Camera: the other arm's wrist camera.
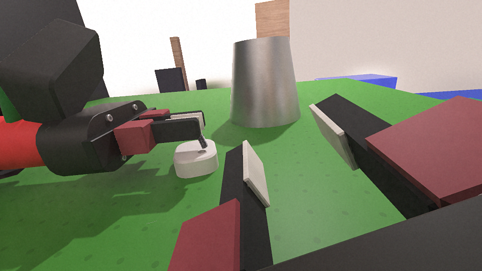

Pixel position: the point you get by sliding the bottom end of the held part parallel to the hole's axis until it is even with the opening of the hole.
(205, 150)

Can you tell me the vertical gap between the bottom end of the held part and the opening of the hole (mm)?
3 mm

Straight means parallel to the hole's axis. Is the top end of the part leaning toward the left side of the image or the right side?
Left side

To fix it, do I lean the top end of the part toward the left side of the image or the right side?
Right side

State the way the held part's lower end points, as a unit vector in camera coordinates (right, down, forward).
[0.35, 0.86, 0.38]

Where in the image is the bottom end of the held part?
(205, 146)

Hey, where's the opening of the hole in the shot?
(201, 151)
